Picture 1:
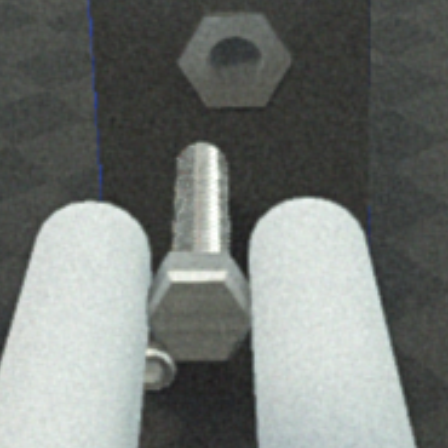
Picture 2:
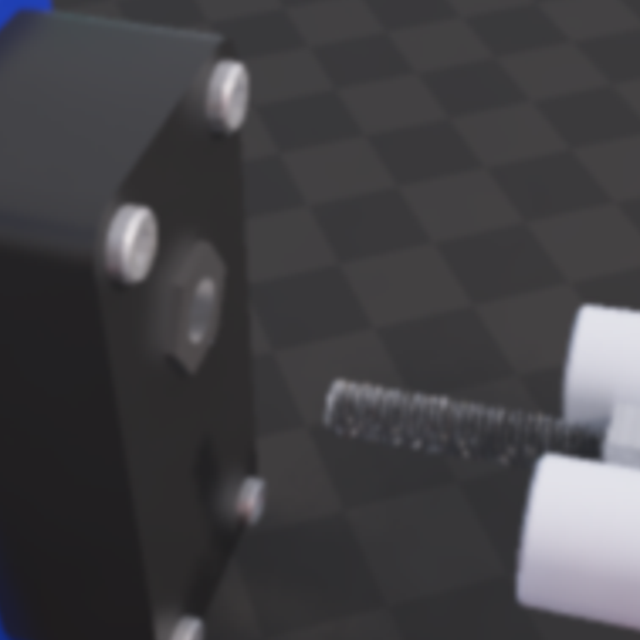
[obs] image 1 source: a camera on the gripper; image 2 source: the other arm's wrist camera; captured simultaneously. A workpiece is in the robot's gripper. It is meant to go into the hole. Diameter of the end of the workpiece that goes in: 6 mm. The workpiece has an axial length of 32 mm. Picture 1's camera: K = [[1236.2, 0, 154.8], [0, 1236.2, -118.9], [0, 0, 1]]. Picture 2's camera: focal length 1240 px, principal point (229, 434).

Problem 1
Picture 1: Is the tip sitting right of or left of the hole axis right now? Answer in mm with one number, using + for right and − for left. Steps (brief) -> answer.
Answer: Tip at (201, 165), hole at (234, 62)
Gap along the axis ≈ 16.0 mm
Pushed straight in, it lands at (202, 102)
Its miss has a component of 32.8 px left
Scale that way ≈ 7.76 px/mm
Offset = 32.8 / 7.76 = 4.2 mm
Final answer: -4.2
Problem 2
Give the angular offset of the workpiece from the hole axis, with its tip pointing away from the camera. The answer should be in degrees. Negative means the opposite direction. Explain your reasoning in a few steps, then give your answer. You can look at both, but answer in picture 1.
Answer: If it were straight, the workpiece would be seen about 30° from end-on
It's seen about 26° from end-on
Its tail end leans 30 - 26 = 4° towards the camera, so its tip points away from the camera
Final answer: 4
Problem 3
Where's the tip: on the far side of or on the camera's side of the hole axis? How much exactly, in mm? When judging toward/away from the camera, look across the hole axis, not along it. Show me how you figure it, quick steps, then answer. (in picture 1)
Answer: Picture 1: tip at (201, 165), hole at (234, 62)
Picture 2: tip at (333, 407), hole at (201, 310)
Let g be the gap along the axis, d the offset away from picture 1's camera, and s the offset to the right in picture 1
s ≈ -4.2 mm
In picture 1 it looks 11.9 mm out along the axis: 0.43 g + 0.9 d + 0.03 s = 11.9
In picture 2 it looks 15.5 mm out along the axis: 0.95 g + 0.21 d + 0.22 s = 15.5
Solving: g = 16.0 mm, d = 5.7 mm
Final answer: Far side, 5.7 mm
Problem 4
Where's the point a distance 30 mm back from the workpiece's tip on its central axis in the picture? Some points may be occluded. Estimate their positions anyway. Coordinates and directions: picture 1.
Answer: (199, 309)
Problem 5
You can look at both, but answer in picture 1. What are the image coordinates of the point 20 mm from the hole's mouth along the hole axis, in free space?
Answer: (238, 138)
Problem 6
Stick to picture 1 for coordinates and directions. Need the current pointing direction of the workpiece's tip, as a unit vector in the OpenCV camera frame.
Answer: [0.04, -0.23, 0.97]
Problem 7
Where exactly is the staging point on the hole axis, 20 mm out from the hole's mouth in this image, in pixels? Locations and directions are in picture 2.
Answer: (383, 348)
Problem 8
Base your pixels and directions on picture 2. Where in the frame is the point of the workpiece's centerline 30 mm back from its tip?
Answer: (630, 459)
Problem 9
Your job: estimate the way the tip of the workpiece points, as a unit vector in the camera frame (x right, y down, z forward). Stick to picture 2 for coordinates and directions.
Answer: [-0.93, -0.18, 0.31]
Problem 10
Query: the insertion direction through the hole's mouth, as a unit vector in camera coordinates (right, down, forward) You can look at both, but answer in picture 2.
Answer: [-0.94, -0.23, 0.27]
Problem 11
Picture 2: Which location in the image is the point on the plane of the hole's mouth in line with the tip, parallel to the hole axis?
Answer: (190, 374)
